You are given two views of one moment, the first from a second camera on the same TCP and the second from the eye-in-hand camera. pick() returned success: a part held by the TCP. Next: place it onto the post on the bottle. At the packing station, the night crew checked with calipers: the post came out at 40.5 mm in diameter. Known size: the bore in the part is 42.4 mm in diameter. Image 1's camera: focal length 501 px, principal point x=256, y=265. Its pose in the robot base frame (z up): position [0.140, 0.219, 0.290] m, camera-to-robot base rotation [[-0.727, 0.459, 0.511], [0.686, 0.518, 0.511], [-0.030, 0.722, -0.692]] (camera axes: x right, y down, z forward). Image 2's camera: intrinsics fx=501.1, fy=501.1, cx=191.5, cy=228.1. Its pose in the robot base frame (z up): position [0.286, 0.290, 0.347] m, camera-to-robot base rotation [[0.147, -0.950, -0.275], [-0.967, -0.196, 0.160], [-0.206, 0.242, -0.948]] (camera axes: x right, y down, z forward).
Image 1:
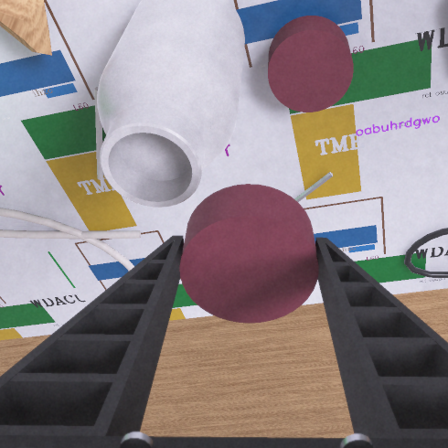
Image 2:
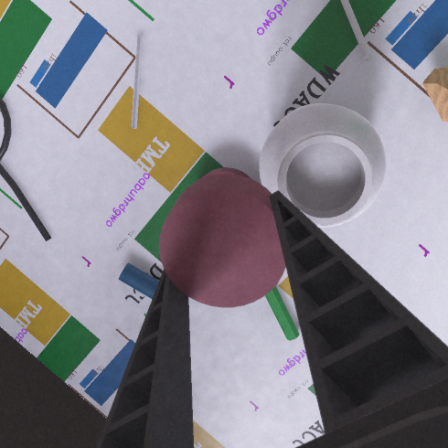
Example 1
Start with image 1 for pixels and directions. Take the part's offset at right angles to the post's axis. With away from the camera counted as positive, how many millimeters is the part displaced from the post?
1.3 mm

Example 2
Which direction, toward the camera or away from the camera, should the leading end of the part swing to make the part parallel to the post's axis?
Toward

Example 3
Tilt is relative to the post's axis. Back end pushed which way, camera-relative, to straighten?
Away from the camera.

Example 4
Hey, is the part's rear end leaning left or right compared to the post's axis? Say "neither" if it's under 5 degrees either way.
neither
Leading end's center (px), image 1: x=249, y=239
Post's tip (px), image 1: x=150, y=169
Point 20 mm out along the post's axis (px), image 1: x=141, y=201
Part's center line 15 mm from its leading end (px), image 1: x=249, y=264
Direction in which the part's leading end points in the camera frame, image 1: [0.00, -0.63, 0.78]
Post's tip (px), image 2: x=324, y=180
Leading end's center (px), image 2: x=227, y=230
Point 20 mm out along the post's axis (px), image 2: x=327, y=188
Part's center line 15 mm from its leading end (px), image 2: x=223, y=245
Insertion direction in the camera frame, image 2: [0.21, -0.24, 0.95]
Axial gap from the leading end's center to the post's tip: 28.7 mm
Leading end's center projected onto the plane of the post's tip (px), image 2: x=235, y=215
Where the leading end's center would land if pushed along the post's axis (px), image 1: x=252, y=191

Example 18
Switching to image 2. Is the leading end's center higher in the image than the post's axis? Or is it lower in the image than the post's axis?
Lower

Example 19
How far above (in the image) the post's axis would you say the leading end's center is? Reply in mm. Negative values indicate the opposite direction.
-17.0
